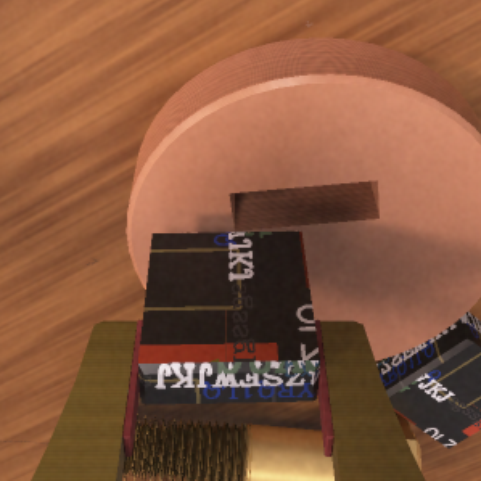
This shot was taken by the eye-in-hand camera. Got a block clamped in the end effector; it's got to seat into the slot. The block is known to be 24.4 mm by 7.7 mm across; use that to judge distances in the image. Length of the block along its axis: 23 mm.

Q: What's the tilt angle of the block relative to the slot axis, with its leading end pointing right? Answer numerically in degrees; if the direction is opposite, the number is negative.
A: -1

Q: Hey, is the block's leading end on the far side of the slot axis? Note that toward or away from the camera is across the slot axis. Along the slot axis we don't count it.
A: yes

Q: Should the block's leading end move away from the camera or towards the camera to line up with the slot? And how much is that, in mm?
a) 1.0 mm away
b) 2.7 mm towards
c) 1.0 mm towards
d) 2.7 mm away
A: b

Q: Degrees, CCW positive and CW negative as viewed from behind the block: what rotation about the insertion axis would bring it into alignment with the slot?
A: 7°

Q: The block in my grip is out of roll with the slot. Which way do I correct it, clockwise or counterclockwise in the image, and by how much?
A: Counterclockwise, by 7°.

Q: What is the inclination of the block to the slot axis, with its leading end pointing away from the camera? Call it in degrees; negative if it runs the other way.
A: 0

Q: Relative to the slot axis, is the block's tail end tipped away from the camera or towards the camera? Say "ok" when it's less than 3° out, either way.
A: ok

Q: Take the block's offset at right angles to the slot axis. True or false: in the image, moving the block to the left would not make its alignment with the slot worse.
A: False

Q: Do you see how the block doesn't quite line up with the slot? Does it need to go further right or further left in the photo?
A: It needs to go further right.

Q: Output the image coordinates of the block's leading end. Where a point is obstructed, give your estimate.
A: (227,245)

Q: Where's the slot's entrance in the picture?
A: (305,206)

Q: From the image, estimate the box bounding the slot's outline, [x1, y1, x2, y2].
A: [229, 180, 379, 231]

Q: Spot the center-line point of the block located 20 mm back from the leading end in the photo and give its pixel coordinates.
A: (229,364)

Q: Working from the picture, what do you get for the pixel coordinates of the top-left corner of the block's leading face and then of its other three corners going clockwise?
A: (158,233), (295,231), (294,258), (159,260)

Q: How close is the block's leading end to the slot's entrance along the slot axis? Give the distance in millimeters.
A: 5.0 mm

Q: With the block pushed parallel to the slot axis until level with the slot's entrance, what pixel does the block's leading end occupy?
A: (227,221)

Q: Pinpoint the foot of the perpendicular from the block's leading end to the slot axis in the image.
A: (307,230)
